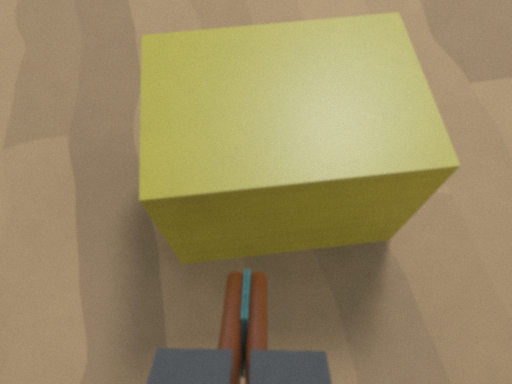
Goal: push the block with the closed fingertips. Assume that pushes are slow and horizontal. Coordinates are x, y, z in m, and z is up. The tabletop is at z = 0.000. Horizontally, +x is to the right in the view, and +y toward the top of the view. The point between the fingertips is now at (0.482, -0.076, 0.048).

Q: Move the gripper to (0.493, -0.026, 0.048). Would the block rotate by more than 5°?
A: No.

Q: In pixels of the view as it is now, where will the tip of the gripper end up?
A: (281, 145)

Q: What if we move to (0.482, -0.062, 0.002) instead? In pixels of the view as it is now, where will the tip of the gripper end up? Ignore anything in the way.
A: (250, 285)

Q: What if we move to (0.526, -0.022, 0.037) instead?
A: (370, 152)

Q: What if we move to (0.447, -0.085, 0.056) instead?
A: (104, 329)
